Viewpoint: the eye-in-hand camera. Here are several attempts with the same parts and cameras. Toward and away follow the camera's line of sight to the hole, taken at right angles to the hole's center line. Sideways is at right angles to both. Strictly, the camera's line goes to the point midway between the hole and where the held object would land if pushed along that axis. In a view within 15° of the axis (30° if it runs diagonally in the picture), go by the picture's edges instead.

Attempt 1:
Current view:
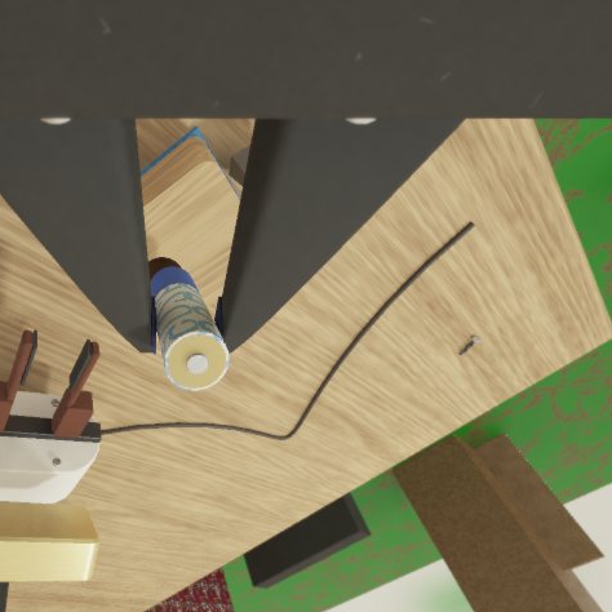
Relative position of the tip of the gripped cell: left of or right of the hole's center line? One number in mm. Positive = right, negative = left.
4
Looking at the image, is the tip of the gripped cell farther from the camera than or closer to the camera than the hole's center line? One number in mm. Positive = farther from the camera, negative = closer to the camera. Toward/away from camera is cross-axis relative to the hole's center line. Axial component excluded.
-2
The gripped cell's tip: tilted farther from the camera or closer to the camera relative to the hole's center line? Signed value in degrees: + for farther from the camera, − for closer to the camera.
6
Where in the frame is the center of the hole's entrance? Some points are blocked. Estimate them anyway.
(162, 278)

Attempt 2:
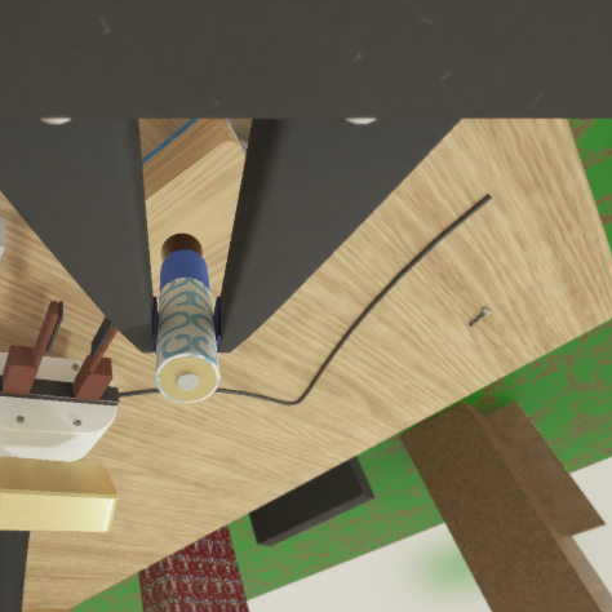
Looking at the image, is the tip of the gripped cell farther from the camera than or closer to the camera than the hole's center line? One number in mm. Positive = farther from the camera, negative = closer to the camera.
-8
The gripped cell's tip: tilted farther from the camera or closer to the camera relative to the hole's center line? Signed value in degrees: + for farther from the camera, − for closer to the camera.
0
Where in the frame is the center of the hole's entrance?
(181, 253)

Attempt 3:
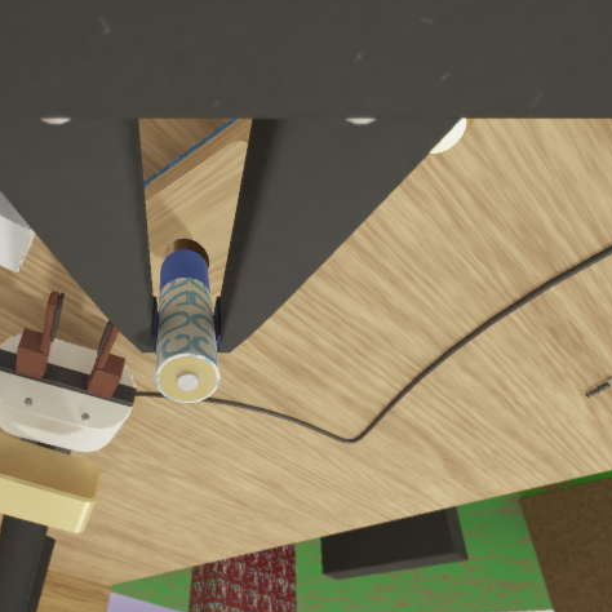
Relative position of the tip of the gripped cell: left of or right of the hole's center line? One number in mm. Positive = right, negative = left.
1
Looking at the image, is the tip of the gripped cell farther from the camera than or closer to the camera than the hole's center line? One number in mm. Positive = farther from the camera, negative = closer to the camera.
-2
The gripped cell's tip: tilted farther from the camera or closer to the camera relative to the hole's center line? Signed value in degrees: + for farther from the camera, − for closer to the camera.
8
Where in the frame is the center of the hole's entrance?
(186, 261)

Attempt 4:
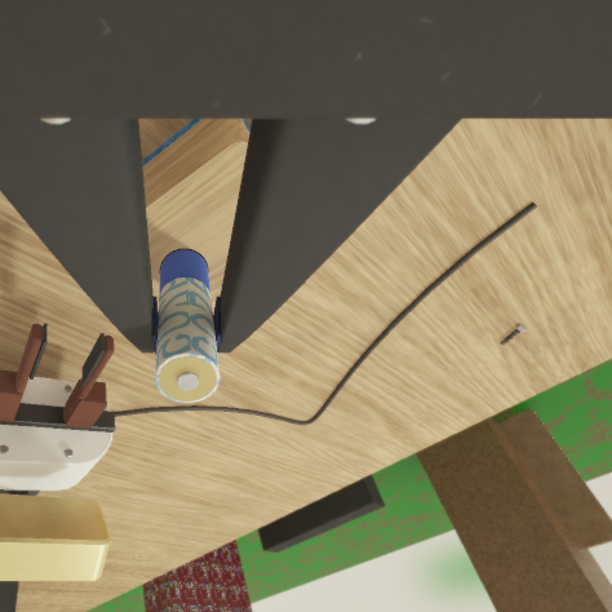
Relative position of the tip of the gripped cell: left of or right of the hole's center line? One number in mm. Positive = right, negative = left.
0
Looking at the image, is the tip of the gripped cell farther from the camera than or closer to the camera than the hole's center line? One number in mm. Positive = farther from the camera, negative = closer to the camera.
0
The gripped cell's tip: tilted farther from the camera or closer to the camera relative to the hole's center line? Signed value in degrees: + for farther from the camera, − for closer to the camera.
0
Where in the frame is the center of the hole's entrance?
(184, 271)
